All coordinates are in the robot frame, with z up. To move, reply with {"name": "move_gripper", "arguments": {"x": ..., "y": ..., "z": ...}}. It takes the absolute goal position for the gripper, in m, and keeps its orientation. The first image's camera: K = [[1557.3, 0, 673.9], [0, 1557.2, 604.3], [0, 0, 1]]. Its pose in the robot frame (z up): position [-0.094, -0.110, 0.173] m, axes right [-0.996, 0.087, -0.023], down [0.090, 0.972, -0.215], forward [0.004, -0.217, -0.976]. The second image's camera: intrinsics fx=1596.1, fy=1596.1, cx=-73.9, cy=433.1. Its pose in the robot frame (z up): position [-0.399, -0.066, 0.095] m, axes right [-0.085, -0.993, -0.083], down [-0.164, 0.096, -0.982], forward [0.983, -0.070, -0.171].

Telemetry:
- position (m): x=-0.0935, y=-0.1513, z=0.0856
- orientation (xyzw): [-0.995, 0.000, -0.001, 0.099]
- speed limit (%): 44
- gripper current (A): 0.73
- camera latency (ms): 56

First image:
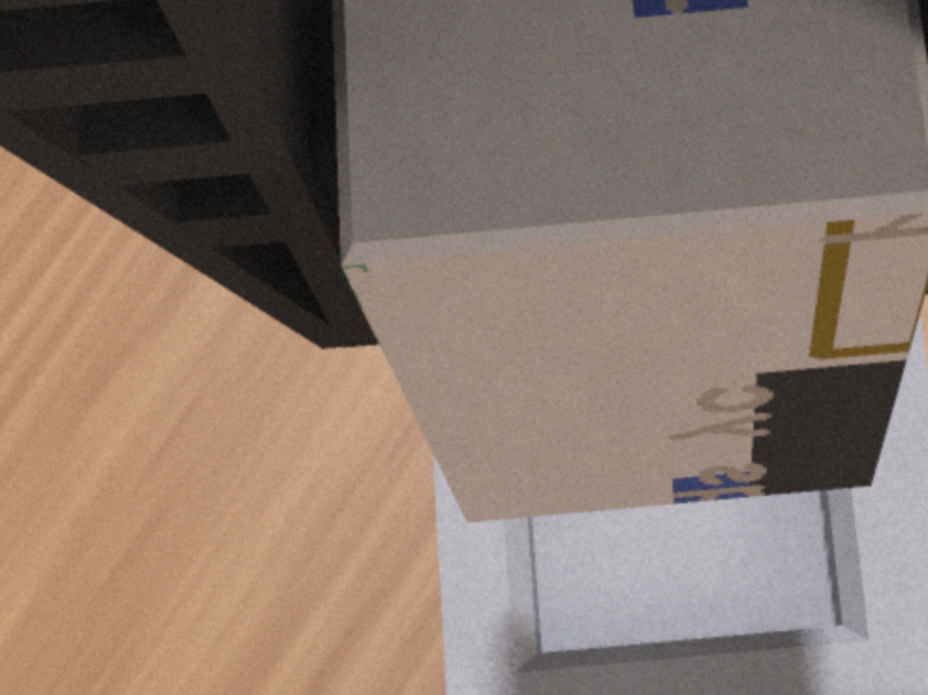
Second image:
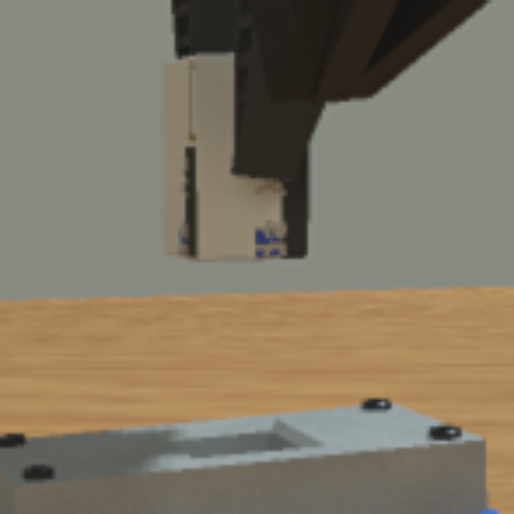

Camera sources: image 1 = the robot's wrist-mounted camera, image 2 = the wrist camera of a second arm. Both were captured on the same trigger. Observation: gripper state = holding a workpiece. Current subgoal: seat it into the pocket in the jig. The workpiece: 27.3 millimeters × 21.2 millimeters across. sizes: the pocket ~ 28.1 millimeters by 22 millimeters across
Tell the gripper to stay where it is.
{"name": "move_gripper", "arguments": {"x": -0.0935, "y": -0.1513, "z": 0.0856}}
